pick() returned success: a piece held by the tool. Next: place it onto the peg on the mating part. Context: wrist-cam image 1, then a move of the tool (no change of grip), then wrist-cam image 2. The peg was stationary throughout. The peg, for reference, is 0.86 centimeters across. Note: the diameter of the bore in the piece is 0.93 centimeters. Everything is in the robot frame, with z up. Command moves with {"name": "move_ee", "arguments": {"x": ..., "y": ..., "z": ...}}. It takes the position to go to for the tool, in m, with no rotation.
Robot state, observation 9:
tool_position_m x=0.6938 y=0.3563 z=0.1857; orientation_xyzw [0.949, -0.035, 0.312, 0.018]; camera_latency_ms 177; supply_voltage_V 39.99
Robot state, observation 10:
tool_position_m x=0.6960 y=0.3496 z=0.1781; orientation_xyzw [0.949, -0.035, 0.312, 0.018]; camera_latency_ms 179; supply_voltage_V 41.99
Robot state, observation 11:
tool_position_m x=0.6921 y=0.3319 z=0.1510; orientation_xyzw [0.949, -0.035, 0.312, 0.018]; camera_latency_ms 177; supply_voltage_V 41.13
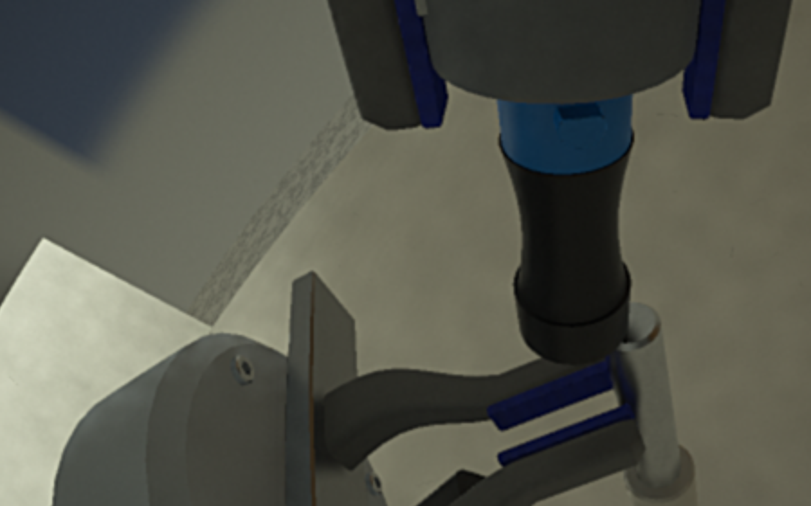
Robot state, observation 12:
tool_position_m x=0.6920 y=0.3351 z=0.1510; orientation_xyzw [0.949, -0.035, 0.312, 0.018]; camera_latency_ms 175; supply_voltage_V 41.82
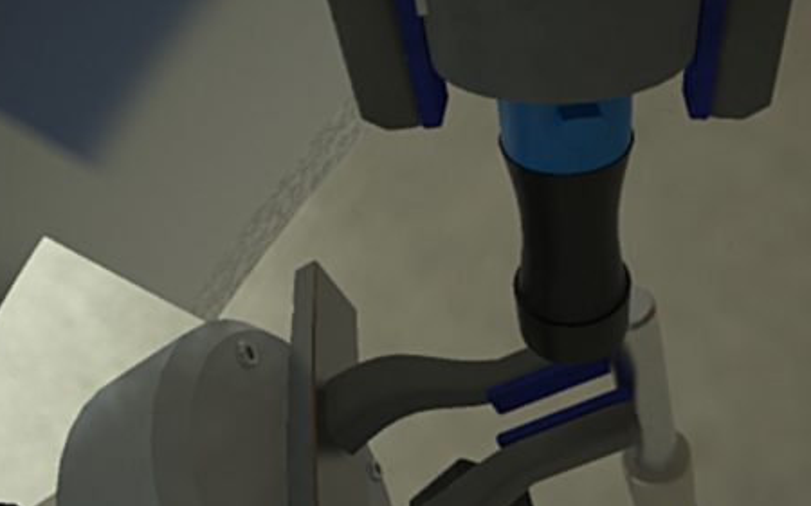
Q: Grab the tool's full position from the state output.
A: x=0.6920 y=0.3351 z=0.1510
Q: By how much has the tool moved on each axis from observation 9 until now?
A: x=-0.0018 y=-0.0212 z=-0.0347
